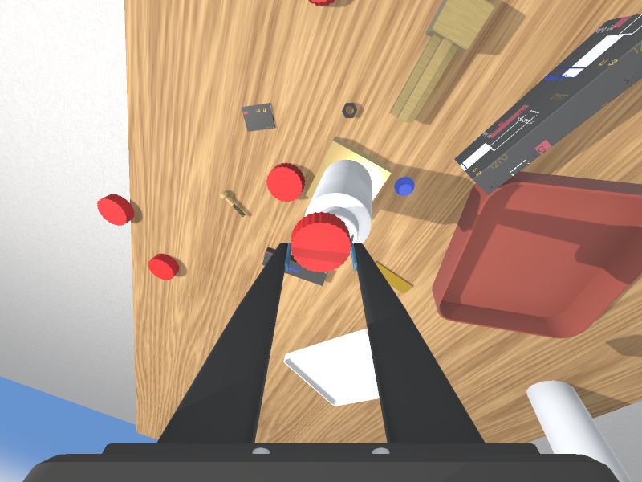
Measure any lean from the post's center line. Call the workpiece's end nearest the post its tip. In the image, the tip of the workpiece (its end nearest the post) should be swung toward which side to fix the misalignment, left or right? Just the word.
right

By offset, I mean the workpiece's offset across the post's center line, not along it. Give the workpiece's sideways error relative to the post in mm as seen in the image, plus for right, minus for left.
-9.5 mm

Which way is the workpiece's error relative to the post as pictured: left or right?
Left
